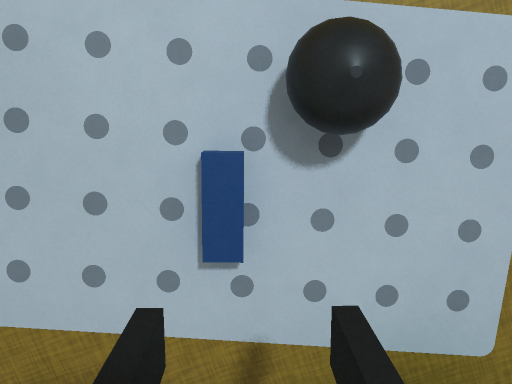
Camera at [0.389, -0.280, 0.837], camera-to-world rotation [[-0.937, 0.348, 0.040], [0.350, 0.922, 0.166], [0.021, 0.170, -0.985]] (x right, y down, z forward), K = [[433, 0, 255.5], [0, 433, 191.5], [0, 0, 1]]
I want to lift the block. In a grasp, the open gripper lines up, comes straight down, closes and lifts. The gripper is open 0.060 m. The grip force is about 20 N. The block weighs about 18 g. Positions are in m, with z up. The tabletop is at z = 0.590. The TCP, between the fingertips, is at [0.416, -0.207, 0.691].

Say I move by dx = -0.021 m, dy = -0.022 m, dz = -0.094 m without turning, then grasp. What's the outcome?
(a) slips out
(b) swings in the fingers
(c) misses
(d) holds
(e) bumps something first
e
